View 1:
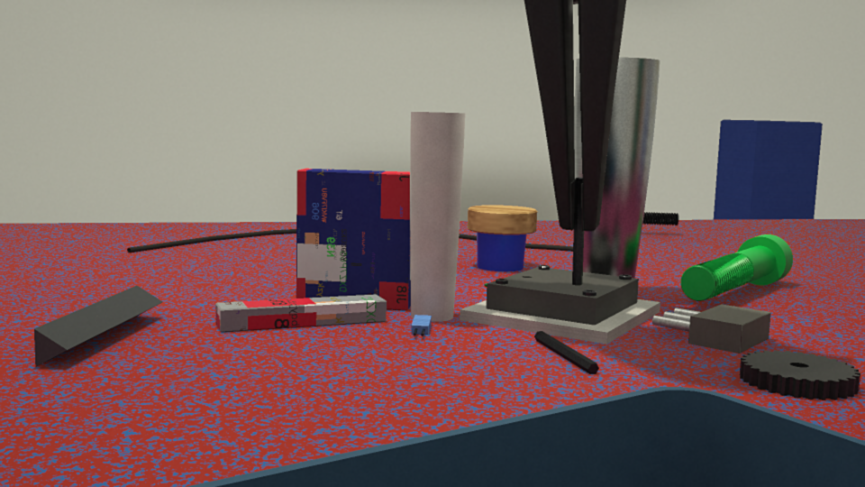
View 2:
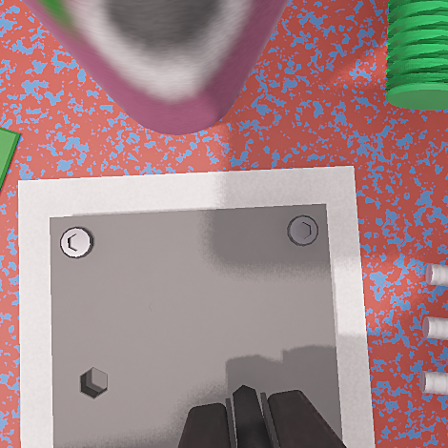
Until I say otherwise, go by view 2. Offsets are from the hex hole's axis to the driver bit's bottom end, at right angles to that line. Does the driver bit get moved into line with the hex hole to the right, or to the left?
left
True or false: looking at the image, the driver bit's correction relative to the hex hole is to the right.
False
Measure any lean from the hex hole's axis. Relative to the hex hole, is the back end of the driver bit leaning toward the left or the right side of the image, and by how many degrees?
Toward the left side, 2 degrees
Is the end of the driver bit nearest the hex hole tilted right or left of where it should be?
right
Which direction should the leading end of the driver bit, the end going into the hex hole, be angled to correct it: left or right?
left
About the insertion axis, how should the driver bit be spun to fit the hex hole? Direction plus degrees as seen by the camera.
CW 5°
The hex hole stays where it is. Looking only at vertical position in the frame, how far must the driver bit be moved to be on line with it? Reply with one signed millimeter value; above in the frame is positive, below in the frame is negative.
+3.3 mm
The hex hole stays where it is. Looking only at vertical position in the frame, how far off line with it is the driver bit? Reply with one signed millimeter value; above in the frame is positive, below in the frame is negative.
-3.3 mm
